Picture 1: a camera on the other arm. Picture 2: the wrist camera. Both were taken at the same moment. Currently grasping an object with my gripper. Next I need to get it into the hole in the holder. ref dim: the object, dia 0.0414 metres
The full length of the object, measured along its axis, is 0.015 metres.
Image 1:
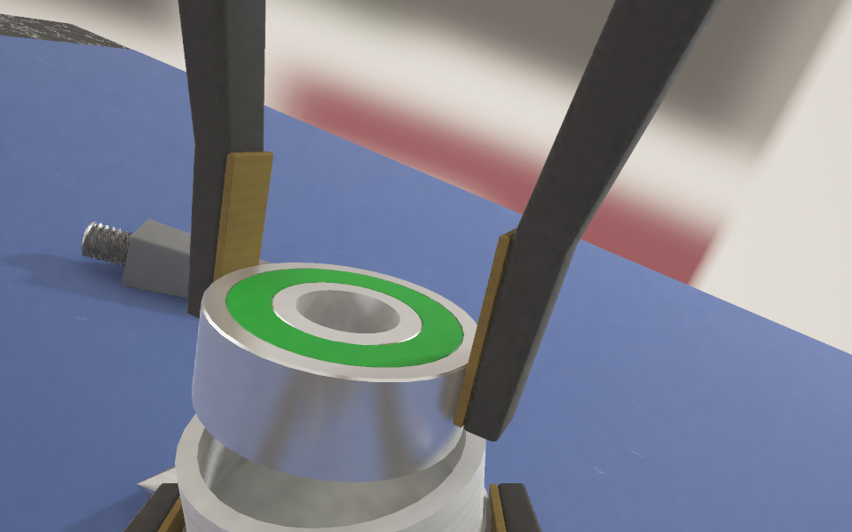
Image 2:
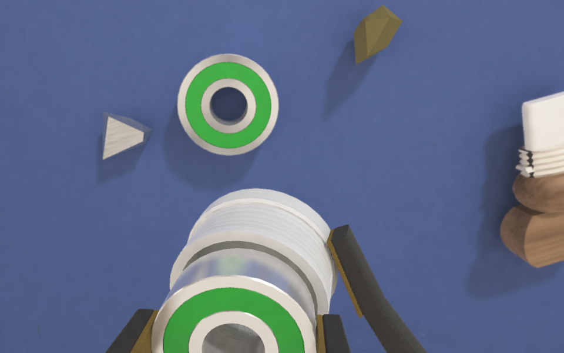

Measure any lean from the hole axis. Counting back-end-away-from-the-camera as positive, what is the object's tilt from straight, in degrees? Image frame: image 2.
-11.5 degrees

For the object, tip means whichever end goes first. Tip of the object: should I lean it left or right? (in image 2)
Right.
